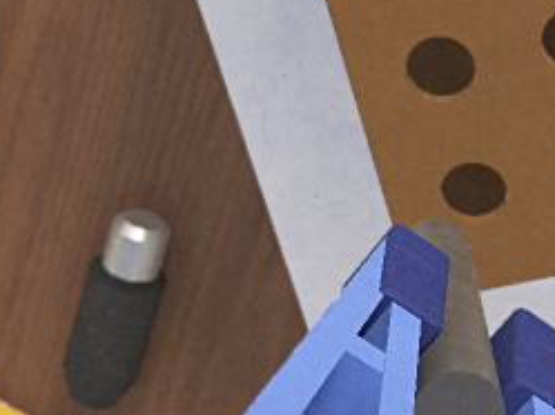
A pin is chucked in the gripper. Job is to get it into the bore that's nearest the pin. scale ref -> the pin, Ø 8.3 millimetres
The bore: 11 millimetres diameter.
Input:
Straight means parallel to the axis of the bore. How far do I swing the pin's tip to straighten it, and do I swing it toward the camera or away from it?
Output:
9°, toward the camera

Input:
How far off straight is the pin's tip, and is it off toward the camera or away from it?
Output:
9°, away from the camera

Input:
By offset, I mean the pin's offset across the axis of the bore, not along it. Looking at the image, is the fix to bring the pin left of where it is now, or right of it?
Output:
The fix is to bring it left.

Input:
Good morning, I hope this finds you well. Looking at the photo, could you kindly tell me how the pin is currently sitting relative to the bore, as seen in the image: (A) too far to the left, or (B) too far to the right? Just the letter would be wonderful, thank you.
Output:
B

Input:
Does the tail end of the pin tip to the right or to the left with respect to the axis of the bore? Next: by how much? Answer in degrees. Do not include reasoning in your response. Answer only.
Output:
right, 5 degrees

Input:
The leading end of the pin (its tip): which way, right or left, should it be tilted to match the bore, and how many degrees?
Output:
Right, 5°
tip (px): (434, 252)
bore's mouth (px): (440, 70)
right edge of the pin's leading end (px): (469, 256)
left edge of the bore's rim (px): (405, 64)
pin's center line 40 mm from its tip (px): (454, 389)
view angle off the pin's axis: 19 degrees
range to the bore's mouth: 22.8 cm
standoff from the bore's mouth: 60.5 mm
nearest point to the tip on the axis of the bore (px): (411, 246)
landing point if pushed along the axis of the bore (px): (457, 75)
